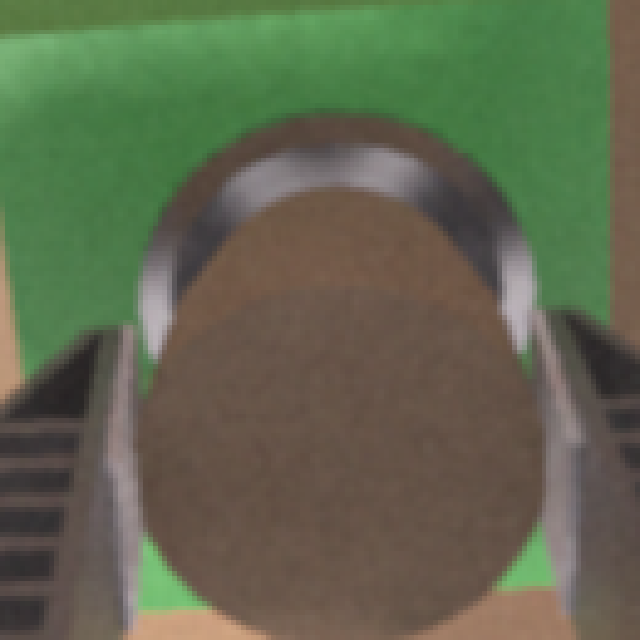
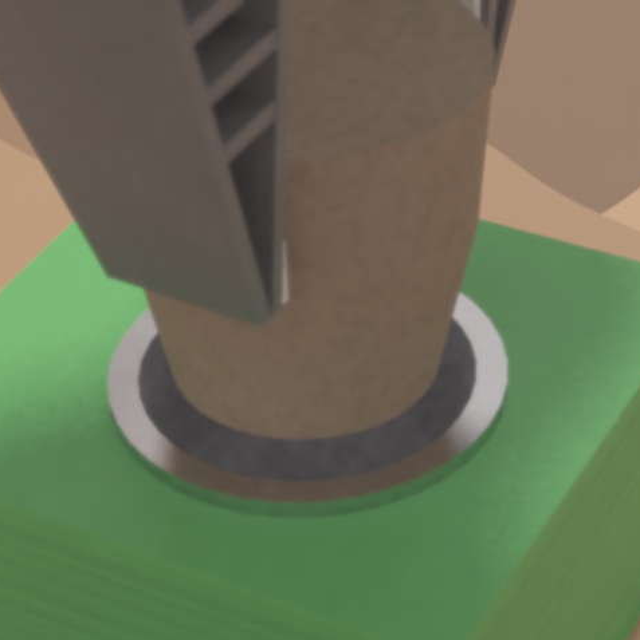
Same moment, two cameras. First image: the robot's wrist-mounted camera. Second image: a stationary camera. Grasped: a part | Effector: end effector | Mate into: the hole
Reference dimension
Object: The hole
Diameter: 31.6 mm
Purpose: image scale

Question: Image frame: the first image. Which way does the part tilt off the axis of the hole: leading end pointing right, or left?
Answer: Right

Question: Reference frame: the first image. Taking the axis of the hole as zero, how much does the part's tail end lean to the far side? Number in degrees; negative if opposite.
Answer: 0
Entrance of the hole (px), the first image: [337, 301]
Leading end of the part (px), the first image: [338, 308]
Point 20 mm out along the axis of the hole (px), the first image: [347, 399]
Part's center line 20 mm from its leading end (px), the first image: [339, 409]
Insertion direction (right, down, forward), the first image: [0.00, -0.48, 0.87]
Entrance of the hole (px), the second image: [306, 369]
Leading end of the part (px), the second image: [305, 356]
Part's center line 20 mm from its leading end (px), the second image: [299, 171]
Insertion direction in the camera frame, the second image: [0.06, 0.74, 0.67]
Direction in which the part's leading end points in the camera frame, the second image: [0.04, 0.76, 0.65]
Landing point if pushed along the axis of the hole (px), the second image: [306, 369]
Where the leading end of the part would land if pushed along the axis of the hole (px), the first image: [337, 301]
